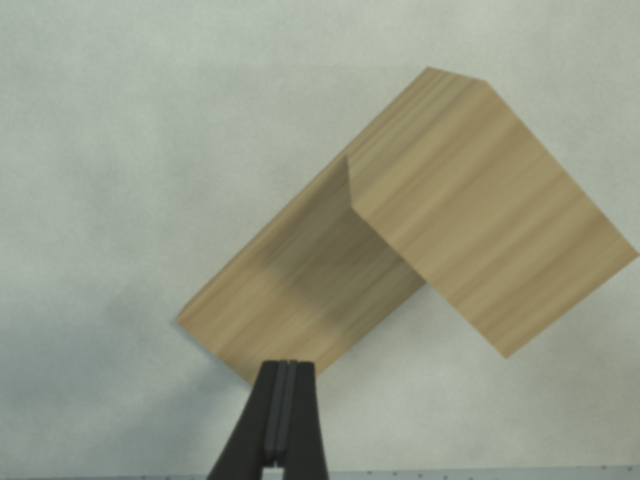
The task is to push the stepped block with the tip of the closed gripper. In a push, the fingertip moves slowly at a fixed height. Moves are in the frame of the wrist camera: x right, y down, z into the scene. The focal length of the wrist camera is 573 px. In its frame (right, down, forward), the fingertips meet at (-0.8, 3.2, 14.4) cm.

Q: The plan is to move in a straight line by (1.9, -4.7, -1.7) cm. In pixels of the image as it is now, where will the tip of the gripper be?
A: (372, 172)

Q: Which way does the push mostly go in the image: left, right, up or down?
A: up

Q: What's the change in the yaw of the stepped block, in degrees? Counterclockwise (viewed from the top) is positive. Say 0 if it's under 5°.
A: -17
